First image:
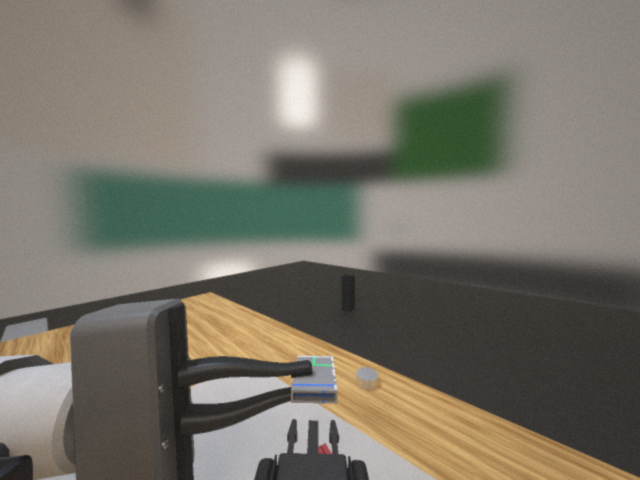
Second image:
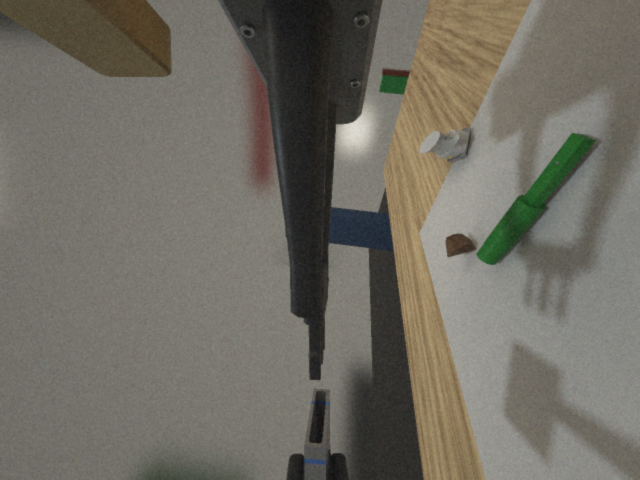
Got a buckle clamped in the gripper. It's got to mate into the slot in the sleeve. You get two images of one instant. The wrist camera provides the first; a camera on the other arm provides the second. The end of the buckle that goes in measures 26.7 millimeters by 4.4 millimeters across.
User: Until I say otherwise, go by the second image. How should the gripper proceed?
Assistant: It's lined up and straight, so push it straight in.
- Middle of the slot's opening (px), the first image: (314, 396)
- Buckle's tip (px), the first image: (313, 423)
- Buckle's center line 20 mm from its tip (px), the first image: (312, 455)
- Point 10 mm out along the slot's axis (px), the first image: (313, 406)
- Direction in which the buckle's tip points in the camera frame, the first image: [-0.01, 0.05, 1.00]
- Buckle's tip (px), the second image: (318, 361)
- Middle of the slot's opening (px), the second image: (318, 413)
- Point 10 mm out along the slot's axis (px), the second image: (318, 392)
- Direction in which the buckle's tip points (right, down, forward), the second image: [0.01, 1.00, 0.08]
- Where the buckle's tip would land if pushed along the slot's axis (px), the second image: (318, 413)
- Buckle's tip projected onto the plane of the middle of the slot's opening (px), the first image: (314, 396)
